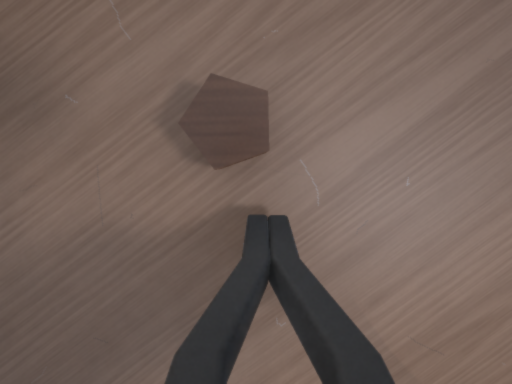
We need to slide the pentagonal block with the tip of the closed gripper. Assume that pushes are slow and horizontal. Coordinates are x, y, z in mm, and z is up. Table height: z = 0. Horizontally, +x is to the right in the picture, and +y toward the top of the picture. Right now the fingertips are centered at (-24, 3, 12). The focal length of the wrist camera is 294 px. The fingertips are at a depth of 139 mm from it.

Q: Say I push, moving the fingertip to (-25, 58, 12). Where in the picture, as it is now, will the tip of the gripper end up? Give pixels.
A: (264, 111)

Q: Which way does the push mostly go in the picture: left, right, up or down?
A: up

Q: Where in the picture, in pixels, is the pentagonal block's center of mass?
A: (230, 126)

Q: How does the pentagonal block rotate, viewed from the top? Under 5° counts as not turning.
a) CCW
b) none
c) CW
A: a

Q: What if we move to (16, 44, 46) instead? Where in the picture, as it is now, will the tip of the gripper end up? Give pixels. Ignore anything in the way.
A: (385, 135)
